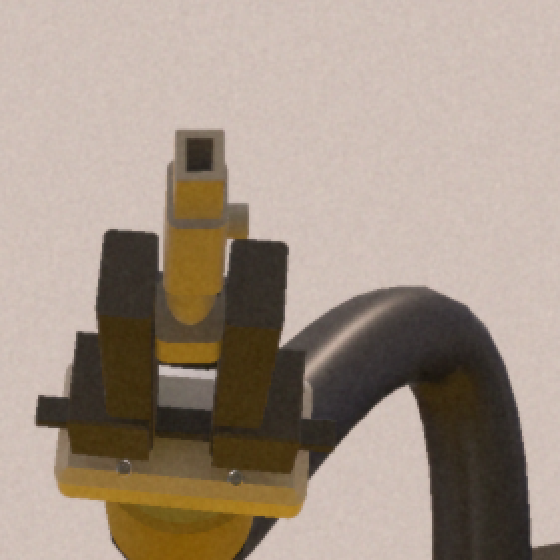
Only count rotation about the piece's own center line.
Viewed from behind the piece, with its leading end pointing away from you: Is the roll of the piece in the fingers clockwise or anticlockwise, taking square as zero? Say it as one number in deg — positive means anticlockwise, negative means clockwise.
-5
